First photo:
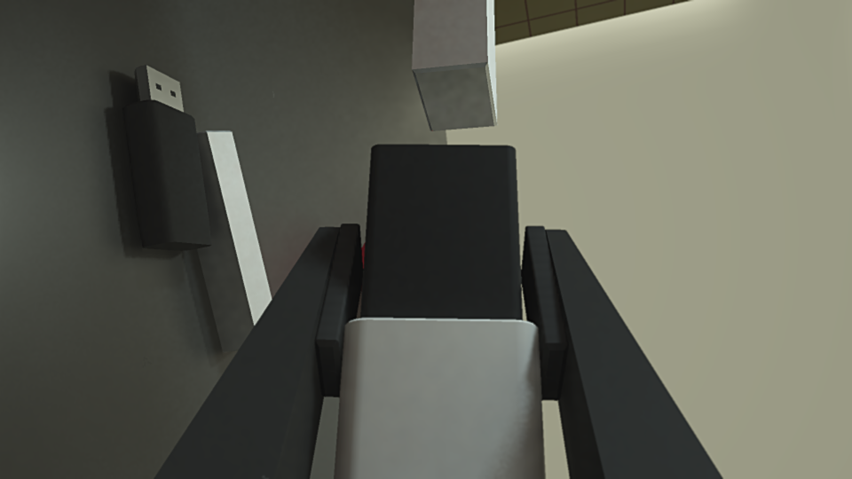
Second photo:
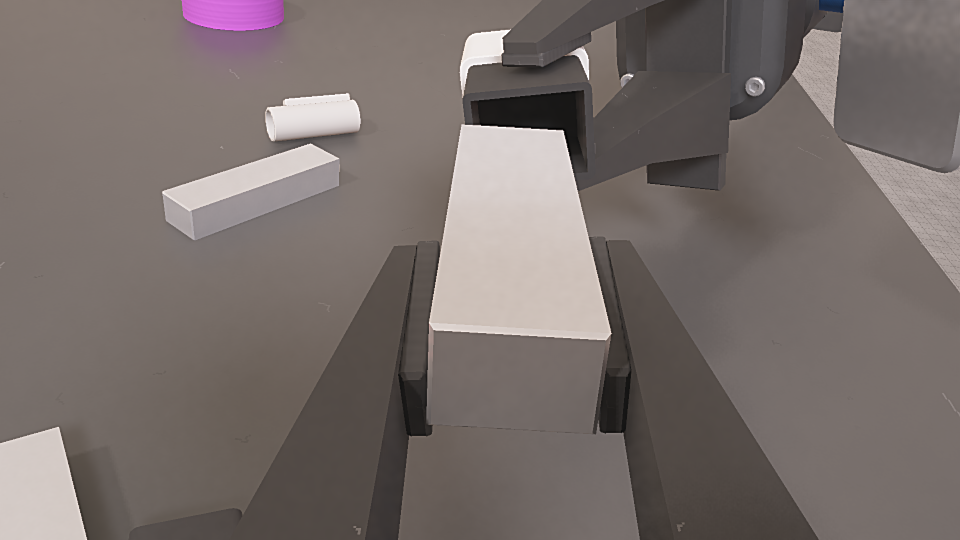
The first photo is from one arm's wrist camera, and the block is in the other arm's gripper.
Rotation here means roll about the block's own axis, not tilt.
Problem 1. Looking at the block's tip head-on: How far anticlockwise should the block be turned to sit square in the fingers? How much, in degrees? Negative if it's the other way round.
-5
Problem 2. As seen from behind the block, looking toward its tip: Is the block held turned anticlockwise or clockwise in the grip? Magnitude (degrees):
clockwise, 5°
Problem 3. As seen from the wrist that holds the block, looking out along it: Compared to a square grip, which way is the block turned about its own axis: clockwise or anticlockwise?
clockwise
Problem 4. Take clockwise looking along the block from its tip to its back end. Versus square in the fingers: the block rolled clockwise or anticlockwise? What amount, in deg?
anticlockwise, 5°
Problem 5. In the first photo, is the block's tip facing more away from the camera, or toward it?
toward
